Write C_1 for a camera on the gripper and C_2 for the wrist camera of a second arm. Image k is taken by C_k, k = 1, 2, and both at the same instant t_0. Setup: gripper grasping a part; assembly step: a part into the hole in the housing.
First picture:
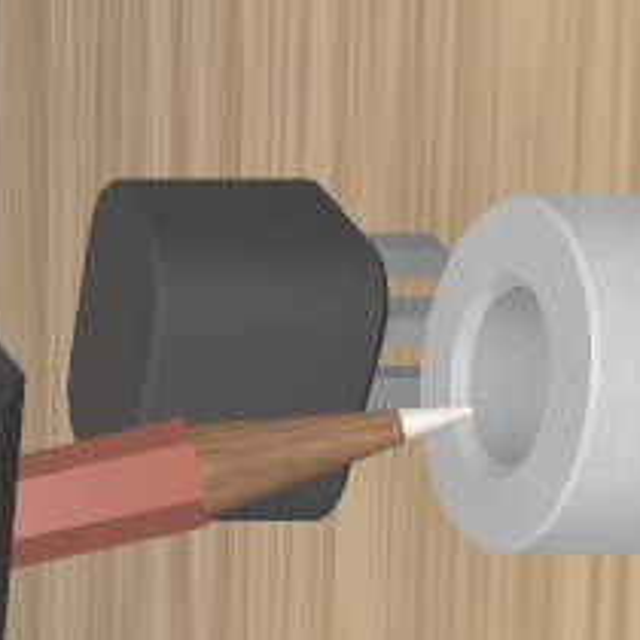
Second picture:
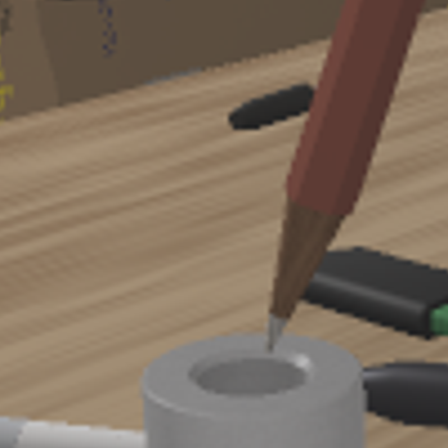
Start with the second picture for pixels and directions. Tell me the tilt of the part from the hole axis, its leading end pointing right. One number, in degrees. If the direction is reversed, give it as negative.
-19.7
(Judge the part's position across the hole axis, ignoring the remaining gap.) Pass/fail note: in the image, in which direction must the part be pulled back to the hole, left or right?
Left
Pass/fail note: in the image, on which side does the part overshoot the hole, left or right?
Right
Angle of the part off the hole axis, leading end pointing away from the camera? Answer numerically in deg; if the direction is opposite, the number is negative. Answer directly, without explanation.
1.4
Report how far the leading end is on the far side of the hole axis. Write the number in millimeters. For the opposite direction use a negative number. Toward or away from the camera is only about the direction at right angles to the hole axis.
1.5
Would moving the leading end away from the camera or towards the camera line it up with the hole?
Towards
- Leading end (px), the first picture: (470, 410)
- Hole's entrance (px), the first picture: (497, 376)
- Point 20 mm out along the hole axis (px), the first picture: (218, 376)
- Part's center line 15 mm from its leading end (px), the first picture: (255, 458)
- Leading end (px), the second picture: (266, 351)
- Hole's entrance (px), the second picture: (252, 371)
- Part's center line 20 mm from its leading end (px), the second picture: (320, 194)
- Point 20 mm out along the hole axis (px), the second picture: (244, 206)
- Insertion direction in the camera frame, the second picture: [0.05, 0.99, 0.16]
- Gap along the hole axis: 1.8 mm
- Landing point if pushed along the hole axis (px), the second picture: (267, 365)
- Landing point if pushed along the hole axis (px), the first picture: (495, 410)
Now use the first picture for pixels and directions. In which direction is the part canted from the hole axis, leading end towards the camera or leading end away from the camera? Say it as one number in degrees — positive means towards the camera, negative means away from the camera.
14.2
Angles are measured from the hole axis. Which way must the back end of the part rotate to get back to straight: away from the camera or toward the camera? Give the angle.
Toward the camera, 14.2°
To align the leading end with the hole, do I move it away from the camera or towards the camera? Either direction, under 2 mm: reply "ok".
ok
